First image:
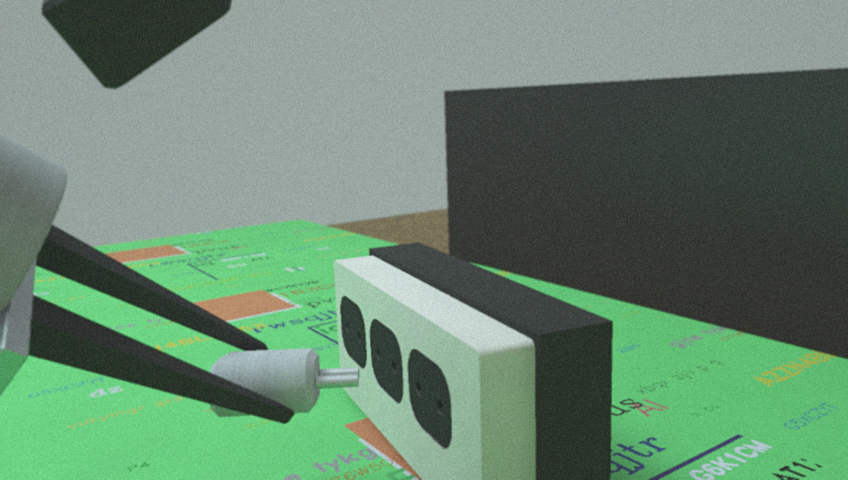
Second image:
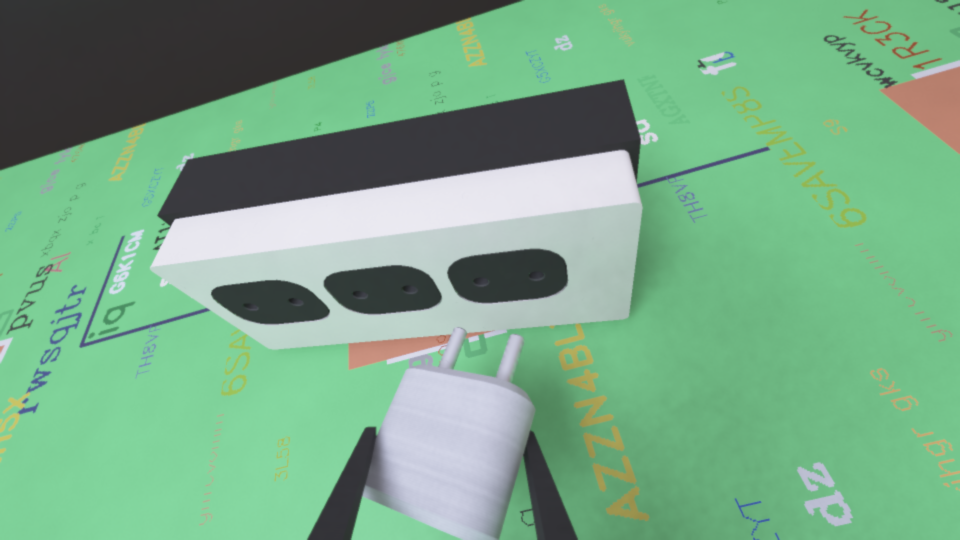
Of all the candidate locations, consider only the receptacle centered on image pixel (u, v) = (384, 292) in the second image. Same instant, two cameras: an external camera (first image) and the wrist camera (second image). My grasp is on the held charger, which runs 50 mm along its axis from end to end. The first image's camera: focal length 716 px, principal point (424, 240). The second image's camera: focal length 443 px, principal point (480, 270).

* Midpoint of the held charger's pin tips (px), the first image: (359, 376)
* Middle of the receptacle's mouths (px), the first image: (385, 360)
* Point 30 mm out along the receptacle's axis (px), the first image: (317, 372)
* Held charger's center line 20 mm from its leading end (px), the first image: (303, 379)
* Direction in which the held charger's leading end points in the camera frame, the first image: [1.00, -0.03, 0.08]
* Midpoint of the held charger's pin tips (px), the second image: (488, 333)
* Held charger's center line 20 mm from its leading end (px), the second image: (464, 399)
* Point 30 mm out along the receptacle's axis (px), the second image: (371, 373)
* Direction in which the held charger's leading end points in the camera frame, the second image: [0.33, -0.81, 0.48]
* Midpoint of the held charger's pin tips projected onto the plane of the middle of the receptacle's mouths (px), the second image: (488, 262)
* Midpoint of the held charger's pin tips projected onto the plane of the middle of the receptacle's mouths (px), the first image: (422, 364)

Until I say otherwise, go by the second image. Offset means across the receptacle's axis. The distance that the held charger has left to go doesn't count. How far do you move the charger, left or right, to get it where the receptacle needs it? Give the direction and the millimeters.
33.9 mm left

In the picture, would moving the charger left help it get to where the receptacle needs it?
Yes

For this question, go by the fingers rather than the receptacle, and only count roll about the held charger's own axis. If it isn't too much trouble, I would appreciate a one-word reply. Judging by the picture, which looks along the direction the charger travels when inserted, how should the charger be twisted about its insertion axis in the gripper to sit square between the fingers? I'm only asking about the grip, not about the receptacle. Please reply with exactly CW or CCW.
CW

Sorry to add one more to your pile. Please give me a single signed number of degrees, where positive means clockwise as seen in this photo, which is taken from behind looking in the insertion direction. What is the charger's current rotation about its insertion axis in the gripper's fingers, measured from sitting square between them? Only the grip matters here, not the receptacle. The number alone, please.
-30.3

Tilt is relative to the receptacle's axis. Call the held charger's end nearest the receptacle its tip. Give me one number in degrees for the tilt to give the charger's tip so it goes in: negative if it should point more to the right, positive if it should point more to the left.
+18.1°

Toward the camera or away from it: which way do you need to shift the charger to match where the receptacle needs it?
Away

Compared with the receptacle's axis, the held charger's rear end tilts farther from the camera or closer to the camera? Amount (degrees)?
5.7° farther

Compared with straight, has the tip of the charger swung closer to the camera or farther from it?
closer

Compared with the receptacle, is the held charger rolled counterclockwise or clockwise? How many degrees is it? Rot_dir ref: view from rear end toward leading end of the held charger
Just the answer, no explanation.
13.3° counterclockwise
